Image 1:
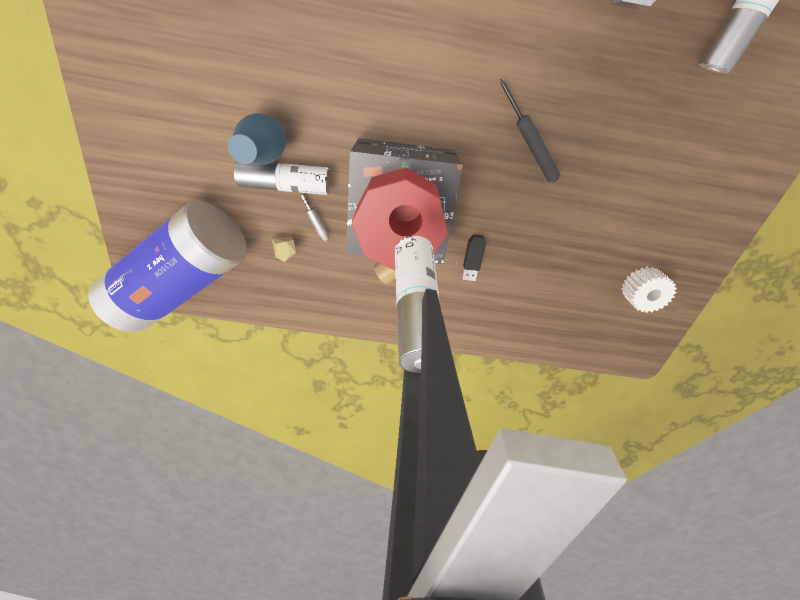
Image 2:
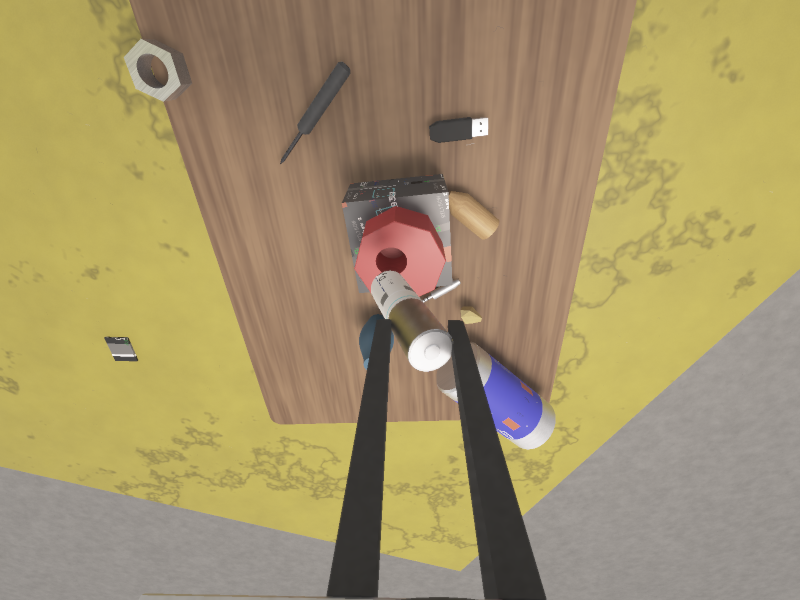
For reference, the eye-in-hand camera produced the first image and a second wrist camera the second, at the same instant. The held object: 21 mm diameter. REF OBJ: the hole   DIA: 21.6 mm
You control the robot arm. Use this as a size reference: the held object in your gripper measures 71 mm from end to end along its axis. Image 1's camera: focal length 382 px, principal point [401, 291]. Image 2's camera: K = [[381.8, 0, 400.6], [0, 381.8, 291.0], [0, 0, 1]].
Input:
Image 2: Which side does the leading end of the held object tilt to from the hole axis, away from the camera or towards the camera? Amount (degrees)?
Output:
away, 8°
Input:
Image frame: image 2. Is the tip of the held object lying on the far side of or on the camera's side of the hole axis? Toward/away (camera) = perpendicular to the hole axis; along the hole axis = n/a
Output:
camera's side
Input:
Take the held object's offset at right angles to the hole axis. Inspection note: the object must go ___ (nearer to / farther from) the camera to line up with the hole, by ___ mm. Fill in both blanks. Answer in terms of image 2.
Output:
Farther from, 4.6 mm
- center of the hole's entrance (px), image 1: [405, 221]
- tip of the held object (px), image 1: [413, 249]
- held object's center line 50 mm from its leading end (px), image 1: [419, 324]
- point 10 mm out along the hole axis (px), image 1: [405, 226]
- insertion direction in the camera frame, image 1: [0.01, -0.52, 0.85]
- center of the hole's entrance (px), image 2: [391, 261]
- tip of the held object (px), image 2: [388, 287]
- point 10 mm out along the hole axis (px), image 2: [390, 268]
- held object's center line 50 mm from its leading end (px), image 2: [416, 328]
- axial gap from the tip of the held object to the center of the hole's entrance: 41.7 mm
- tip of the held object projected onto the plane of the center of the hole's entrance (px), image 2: [390, 255]
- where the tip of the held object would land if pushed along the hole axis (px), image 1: [412, 221]
